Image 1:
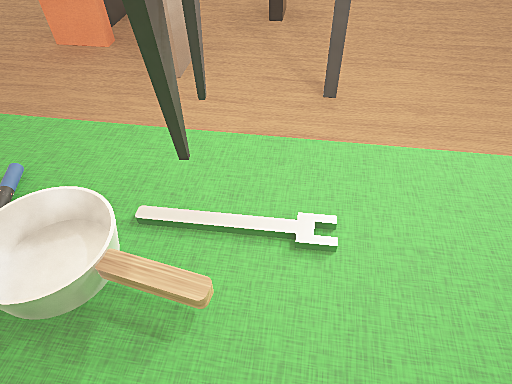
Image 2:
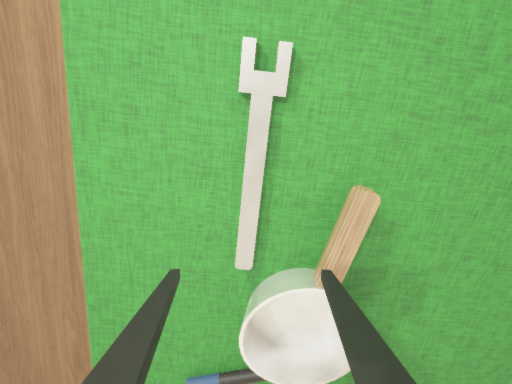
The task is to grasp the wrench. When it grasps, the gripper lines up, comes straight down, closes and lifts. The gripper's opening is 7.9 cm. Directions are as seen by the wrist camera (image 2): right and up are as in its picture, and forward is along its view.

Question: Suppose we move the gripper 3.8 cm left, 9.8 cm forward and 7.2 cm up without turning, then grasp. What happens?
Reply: A finger hits the wrench on the way in.
